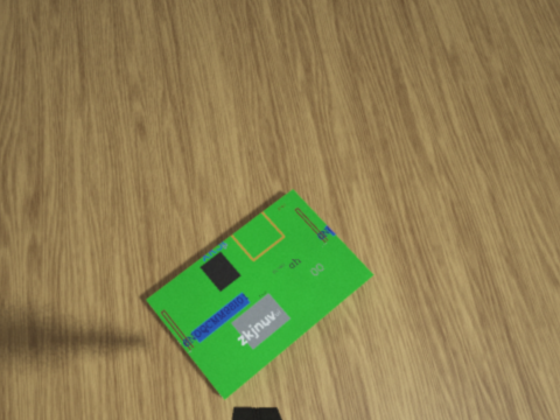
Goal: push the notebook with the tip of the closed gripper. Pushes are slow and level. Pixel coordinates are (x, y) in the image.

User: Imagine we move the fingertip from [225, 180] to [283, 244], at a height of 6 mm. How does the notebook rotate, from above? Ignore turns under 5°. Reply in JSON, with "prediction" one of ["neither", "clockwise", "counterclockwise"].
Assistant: {"prediction": "clockwise"}
